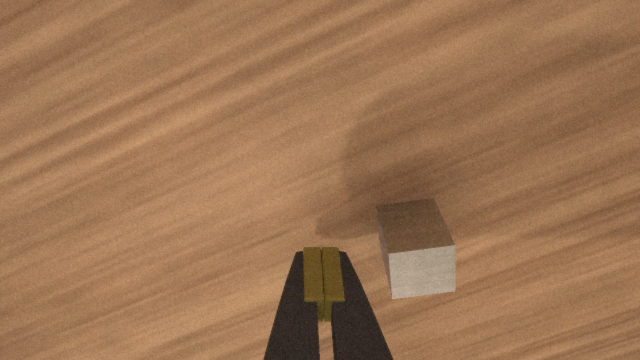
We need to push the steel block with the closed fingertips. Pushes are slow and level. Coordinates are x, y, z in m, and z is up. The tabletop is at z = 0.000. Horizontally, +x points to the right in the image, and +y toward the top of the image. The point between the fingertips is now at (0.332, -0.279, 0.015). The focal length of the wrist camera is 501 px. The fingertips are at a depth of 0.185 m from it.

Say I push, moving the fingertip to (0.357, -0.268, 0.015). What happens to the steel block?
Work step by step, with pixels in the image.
The push goes from (320, 257) to (389, 233).
In the image, it goes mostly right.
The center of mass is at (413, 246).
The push's line passes above the center of mass.
Pushing right, above the center of mass, turns it clockwise.
Answer: It slides, and turns clockwise by about 20° (seen from above).
